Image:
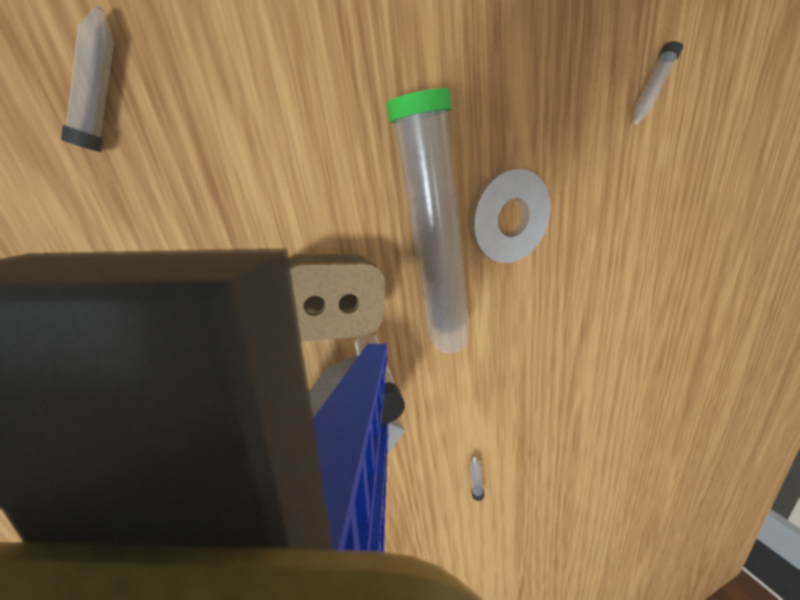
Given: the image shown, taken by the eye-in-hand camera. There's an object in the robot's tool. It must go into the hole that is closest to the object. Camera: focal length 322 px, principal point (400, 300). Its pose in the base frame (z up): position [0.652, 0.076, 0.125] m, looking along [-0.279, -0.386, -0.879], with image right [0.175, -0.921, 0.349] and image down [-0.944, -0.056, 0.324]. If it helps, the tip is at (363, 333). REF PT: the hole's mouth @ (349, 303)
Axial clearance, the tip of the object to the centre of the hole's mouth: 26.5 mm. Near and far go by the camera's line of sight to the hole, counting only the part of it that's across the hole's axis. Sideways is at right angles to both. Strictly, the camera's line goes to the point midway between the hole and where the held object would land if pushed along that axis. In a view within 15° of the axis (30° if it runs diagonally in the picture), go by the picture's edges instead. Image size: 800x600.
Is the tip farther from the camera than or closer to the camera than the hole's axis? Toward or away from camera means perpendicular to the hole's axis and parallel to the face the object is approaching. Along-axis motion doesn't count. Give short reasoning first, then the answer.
Tip at (363, 333), hole at (349, 303)
Gap along the axis ≈ 26.5 mm
Pushed straight in, it lands at (349, 310)
Its miss has a component of 5.8 px farther from the camera
Scale that way ≈ 1.93 px/mm
Offset = 5.8 / 1.93 = 3.0 mm
Final answer: Farther
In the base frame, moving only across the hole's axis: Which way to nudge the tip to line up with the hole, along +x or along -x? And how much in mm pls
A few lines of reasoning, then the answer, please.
Move right ≈ 1.2 mm, along [0.60, -0.80, 0.00]
Move farther from the camera ≈ -3.0 mm, along [-0.80, -0.60, 0.00]
x: 1.2 × 0.6 + -3.0 × -0.8 = 3.1 mm
Final answer: +x, 3.1 mm
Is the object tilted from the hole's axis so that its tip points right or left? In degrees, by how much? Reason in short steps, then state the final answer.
Tip at (363, 333)
30 mm back along its center line: (377, 376)
If it were straight, that would be at (387, 371)
The difference has a component of 11.1 px left
At about 3.14 px/mm, that's 11.1 / 3.14 = 3.5 mm
Its back end leans asin(3.5 / 30) = 7° that way, so its tip points right
Final answer: Right, 7°
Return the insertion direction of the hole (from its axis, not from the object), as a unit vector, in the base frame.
[0.00, 0.00, -1.00]
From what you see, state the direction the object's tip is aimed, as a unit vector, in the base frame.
[0.06, -0.10, -0.99]
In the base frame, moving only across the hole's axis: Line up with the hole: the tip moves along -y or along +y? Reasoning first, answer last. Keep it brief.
Move right ≈ 1.2 mm, along [0.60, -0.80, 0.00]
Move farther from the camera ≈ -3.0 mm, along [-0.80, -0.60, 0.00]
y: 1.2 × -0.8 + -3.0 × -0.6 = 0.8 mm
Final answer: +y
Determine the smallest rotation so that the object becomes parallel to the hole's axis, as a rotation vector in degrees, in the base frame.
[6, 4, 0]
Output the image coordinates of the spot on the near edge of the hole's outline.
(343, 295)
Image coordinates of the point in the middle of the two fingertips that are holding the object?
(378, 371)
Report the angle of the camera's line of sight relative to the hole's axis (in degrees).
23°
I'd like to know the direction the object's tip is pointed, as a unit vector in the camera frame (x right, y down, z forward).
[-0.24, -0.38, 0.89]
